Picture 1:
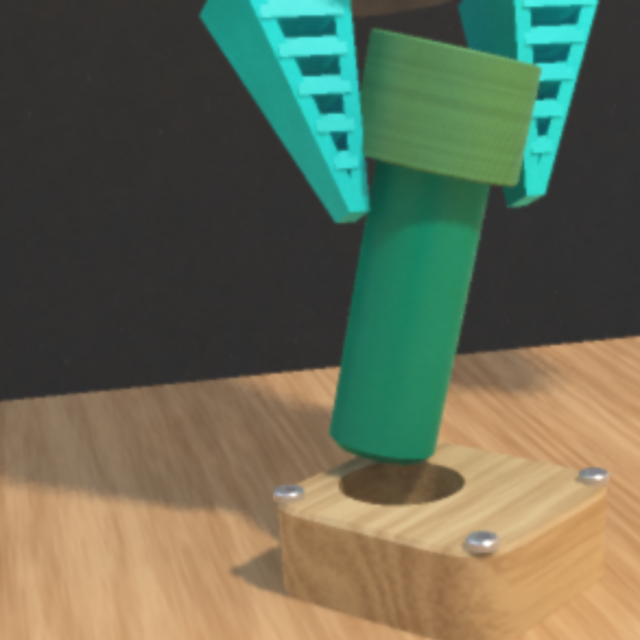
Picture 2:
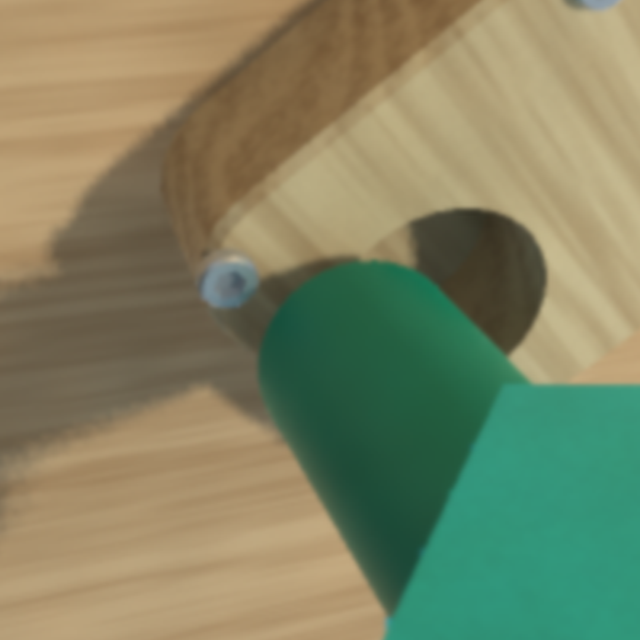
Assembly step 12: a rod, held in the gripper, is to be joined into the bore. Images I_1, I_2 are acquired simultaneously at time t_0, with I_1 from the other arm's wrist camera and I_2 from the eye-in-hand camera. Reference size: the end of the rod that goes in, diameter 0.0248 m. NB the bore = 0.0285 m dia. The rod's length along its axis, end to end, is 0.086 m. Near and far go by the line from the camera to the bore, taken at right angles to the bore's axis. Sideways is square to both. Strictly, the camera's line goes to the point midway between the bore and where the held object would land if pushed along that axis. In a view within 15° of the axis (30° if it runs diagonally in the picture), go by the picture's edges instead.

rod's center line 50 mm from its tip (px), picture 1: [422, 228]
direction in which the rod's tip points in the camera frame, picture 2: [-0.37, -0.49, 0.79]
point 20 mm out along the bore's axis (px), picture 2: [505, 412]
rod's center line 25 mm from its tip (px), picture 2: [431, 452]
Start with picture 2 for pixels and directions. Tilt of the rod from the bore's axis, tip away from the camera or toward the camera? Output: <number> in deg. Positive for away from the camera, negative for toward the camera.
+12
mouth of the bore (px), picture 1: [401, 482]
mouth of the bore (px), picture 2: [441, 308]
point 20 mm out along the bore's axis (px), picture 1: [398, 395]
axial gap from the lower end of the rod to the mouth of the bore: 3.9 mm
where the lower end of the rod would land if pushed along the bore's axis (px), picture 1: [381, 466]
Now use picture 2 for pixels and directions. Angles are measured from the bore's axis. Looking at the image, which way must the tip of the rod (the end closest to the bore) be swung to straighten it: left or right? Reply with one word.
right
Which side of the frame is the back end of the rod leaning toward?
Right
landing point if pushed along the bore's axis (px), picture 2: [344, 333]
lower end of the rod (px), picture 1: [380, 450]
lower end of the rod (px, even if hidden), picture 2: [355, 353]
